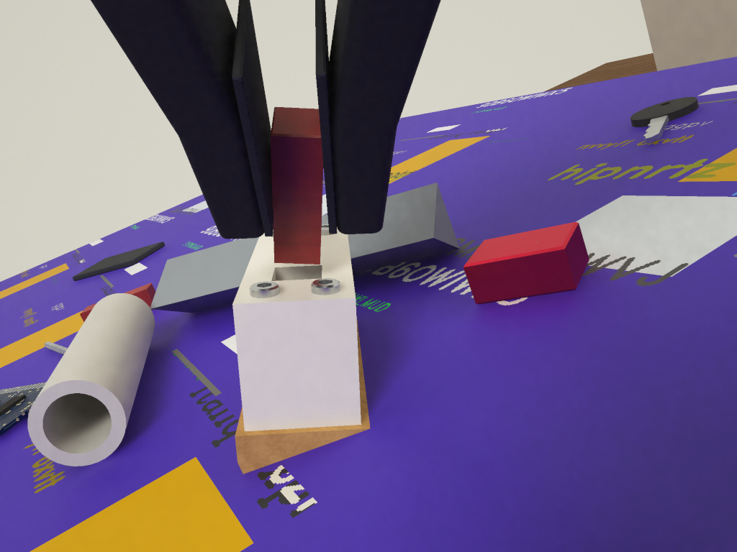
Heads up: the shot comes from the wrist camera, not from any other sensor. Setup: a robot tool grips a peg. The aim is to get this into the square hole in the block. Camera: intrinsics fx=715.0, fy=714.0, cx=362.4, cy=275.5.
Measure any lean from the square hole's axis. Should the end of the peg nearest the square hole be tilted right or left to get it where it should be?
right
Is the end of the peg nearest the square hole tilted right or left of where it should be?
left
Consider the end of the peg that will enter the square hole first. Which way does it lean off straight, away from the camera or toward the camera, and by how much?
Away from the camera, 28°
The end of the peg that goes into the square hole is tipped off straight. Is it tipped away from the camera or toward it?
away
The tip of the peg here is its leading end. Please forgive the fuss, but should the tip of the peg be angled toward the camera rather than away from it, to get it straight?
Yes
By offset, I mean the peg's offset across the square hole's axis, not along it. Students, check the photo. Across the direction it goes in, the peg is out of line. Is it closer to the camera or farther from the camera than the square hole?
Closer
